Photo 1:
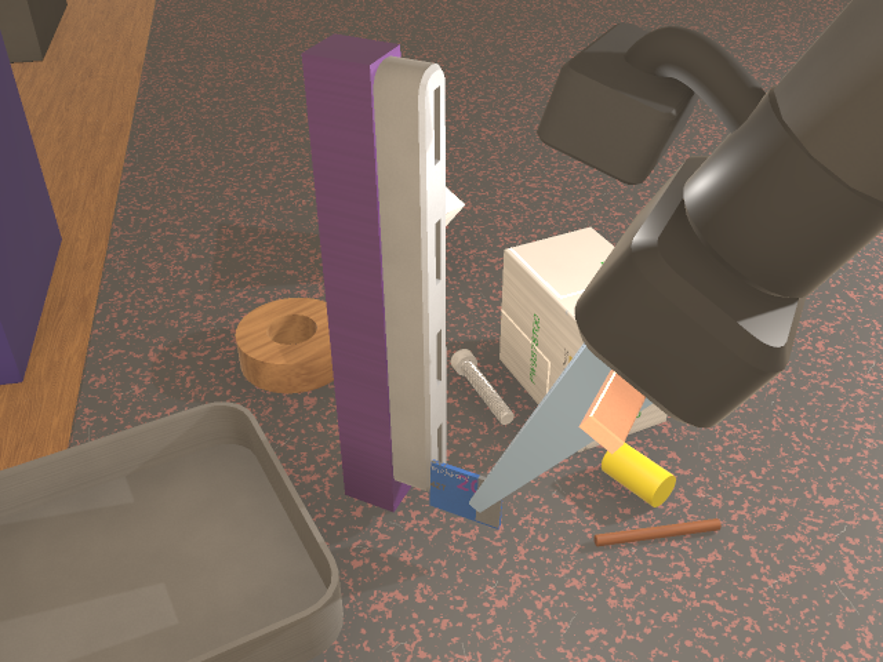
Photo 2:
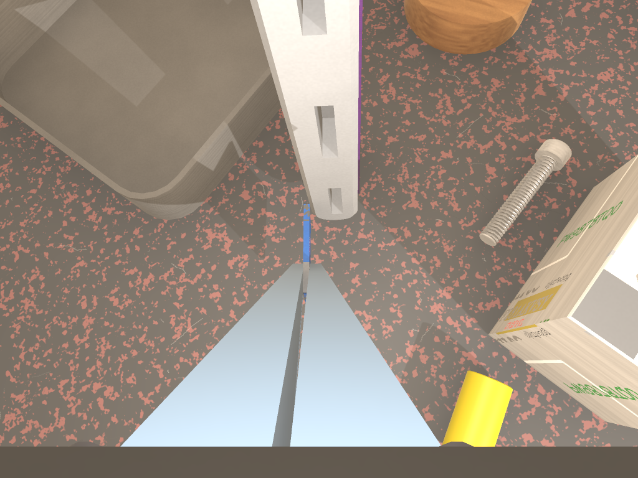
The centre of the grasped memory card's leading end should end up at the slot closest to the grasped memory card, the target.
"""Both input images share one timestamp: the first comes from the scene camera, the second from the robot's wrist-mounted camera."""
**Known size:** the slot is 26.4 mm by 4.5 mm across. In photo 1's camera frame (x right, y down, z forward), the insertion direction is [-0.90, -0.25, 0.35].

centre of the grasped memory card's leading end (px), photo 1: [431, 482]
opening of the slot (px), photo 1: [440, 448]
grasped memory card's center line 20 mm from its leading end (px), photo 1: [474, 497]
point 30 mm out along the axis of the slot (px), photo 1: [505, 470]
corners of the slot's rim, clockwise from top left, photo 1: [442, 422], [442, 467], [437, 473], [437, 428]
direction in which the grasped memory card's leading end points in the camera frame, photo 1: [-0.90, -0.25, 0.35]
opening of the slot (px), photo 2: [336, 202]
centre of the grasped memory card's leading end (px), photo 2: [307, 214]
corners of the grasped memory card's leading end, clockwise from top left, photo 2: [303, 203], [309, 203], [310, 224], [305, 224]
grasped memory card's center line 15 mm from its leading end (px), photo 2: [307, 252]
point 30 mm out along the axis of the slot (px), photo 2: [336, 284]
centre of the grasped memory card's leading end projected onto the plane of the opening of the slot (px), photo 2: [307, 211]
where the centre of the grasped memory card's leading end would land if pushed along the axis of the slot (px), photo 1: [428, 481]
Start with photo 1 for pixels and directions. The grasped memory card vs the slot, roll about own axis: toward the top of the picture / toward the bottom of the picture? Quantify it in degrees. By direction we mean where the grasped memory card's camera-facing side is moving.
4.7° up
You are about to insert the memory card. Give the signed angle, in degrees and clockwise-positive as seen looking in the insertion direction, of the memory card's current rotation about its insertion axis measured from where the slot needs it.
+4.7°
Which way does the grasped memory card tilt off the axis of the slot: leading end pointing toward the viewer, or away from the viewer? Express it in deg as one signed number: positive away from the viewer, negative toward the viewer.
0.0
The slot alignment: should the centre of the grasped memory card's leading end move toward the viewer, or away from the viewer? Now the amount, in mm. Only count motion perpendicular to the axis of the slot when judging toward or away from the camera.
0.5 mm away
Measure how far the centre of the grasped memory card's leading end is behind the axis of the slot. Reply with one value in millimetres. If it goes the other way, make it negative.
-0.5
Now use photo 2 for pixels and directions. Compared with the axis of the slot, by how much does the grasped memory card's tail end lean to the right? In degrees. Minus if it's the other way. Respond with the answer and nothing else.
0.0
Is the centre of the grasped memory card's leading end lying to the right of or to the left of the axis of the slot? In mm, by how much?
10.6 mm left
